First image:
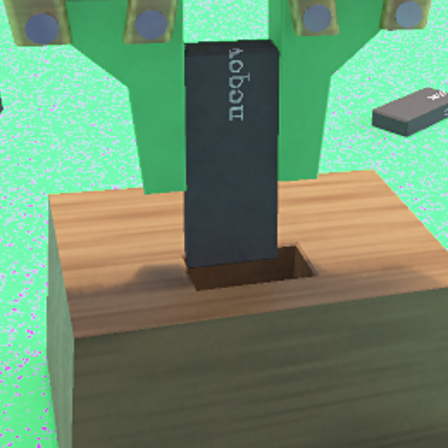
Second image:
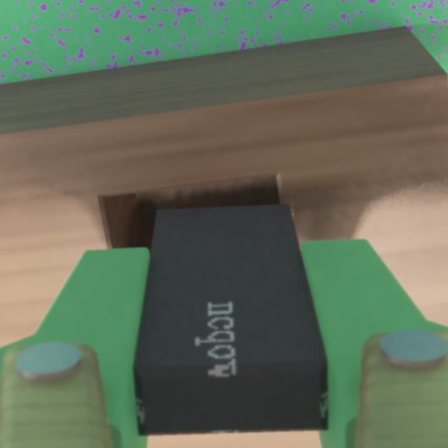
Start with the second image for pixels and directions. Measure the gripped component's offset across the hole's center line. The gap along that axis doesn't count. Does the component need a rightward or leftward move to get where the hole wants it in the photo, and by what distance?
Leftward, 3.2 mm
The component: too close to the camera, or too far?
Too close
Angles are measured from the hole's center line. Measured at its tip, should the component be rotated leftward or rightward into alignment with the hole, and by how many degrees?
Rightward, 4°
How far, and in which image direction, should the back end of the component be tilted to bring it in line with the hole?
4° to the left
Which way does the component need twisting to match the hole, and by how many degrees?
Counterclockwise, 6°
